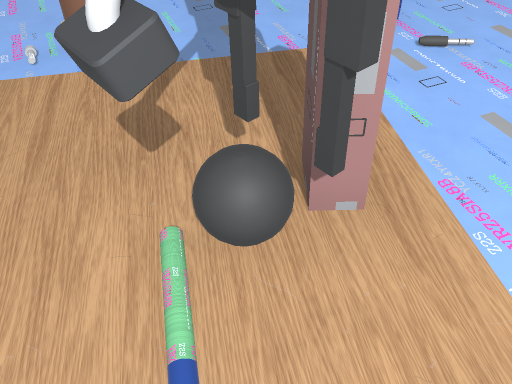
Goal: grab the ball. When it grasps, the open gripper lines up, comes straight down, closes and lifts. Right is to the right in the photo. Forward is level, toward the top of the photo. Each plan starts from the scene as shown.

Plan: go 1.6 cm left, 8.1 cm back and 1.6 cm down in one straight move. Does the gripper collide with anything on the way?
Yes

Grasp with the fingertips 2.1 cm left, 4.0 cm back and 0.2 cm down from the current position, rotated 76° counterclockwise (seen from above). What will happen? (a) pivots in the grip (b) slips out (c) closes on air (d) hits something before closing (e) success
b
